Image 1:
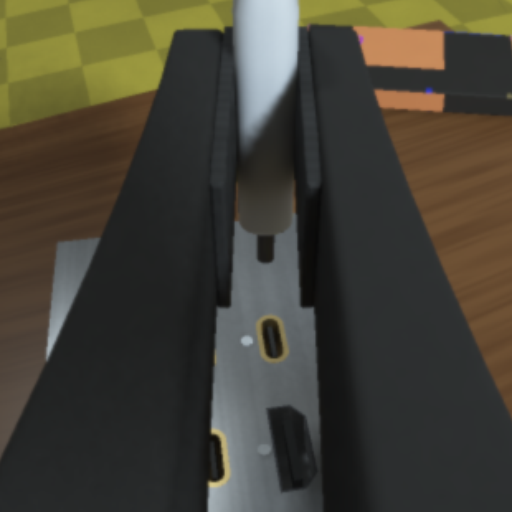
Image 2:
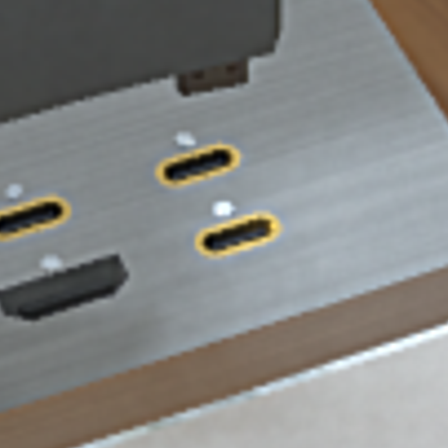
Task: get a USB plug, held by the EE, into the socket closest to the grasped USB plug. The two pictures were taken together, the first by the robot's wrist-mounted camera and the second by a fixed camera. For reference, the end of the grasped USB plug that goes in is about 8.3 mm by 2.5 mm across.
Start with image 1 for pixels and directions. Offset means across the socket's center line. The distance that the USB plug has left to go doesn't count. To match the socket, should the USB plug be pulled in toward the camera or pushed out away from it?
Pushed out
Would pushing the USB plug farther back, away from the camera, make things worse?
No
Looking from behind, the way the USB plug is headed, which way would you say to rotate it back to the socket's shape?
Counterclockwise.
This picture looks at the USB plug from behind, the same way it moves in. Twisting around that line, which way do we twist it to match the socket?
Counterclockwise.
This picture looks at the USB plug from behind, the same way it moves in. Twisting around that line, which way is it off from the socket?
Clockwise.
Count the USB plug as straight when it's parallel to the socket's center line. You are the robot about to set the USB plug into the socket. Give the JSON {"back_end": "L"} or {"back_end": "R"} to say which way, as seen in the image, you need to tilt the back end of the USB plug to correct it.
{"back_end": "L"}
